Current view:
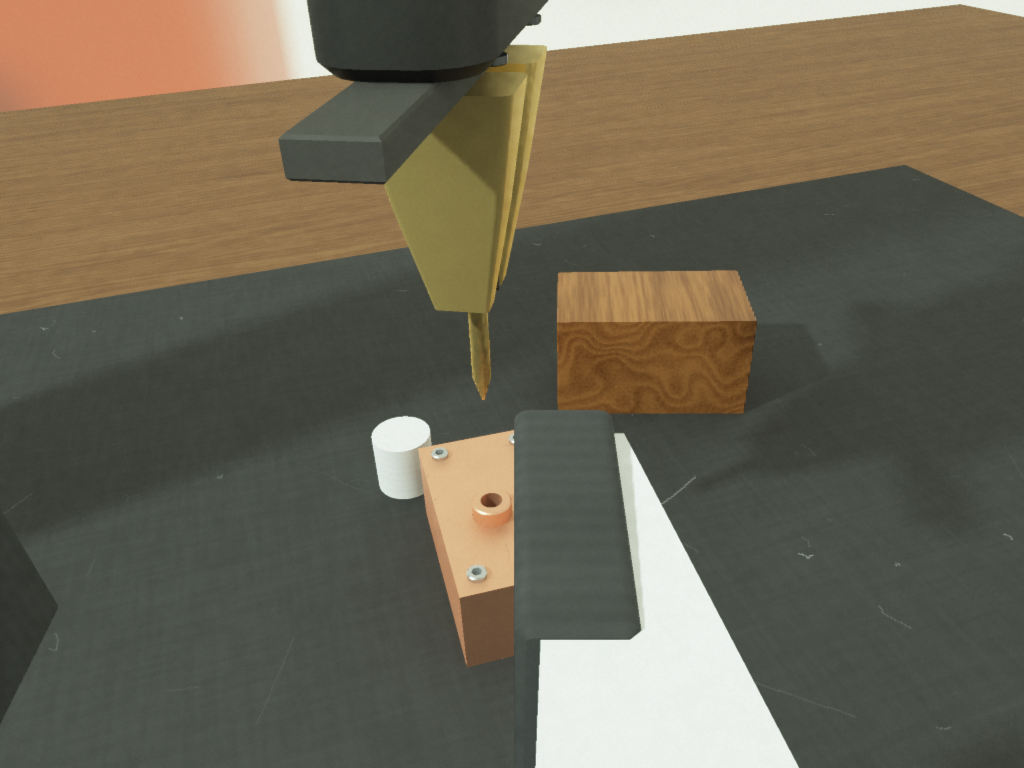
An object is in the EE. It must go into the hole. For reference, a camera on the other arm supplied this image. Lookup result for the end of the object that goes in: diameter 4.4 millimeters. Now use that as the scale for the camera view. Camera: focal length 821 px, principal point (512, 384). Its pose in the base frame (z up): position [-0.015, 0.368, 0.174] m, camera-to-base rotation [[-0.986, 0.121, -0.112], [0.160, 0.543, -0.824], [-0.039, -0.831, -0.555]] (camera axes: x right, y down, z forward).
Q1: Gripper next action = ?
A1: It's lined up and straight, so push it straight in.
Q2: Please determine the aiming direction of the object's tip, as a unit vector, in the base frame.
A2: [0.01, 0.00, -1.00]
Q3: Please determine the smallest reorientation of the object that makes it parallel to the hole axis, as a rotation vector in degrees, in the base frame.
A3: [0, 0, 0]
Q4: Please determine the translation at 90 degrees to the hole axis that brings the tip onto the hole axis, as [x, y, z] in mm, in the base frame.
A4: [-0.2, -0.1, 0.0]
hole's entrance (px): (491, 500)
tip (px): (483, 399)
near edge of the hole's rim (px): (491, 507)
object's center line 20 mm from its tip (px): (478, 326)
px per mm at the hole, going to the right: 3.8
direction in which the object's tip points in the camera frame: [0.03, 0.83, 0.56]
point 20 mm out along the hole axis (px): (487, 439)
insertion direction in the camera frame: [0.04, 0.83, 0.56]
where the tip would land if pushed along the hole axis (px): (490, 500)
